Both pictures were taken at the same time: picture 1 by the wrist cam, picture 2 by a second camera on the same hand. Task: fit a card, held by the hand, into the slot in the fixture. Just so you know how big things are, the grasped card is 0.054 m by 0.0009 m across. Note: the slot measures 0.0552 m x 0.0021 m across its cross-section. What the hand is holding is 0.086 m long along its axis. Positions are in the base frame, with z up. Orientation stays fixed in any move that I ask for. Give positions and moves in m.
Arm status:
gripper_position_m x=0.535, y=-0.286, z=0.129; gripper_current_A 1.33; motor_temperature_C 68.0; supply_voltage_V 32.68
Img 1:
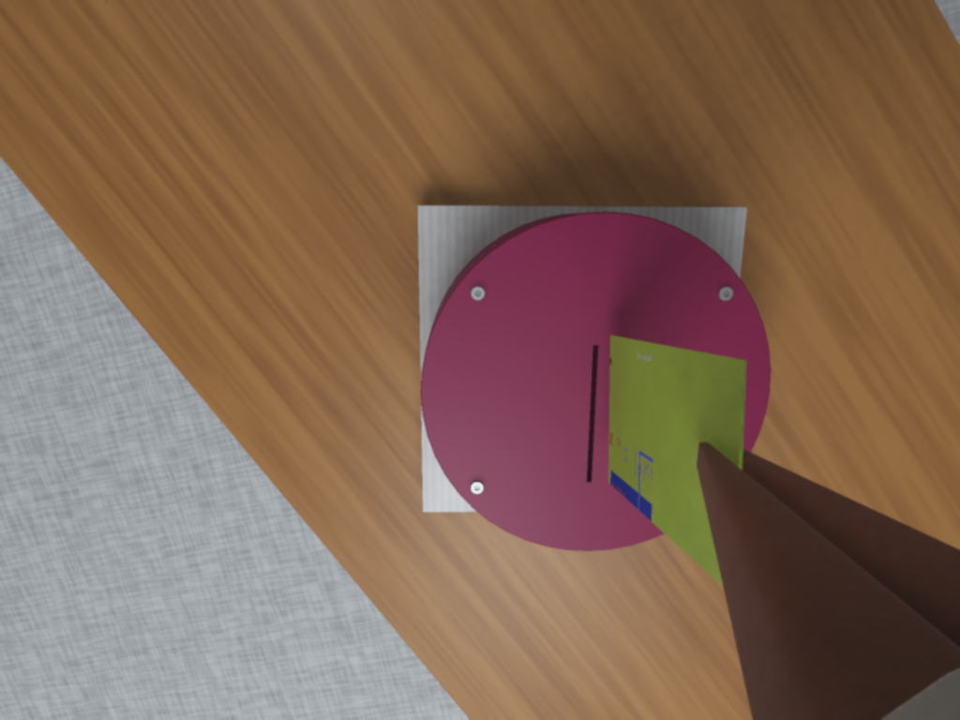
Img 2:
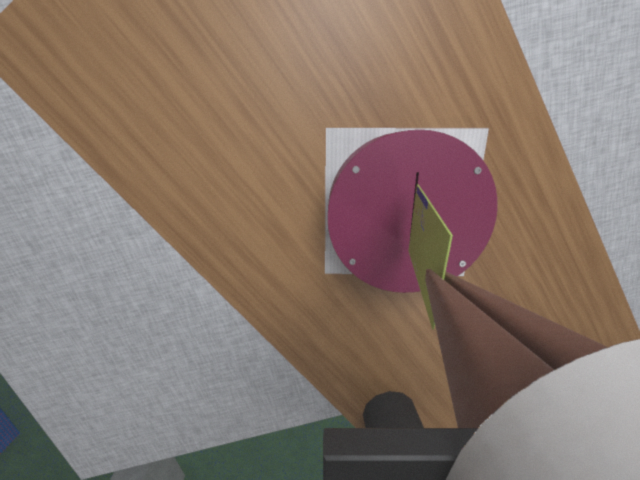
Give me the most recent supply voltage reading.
32.68 V

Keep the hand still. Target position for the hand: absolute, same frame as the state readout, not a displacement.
x=0.535, y=-0.286, z=0.129
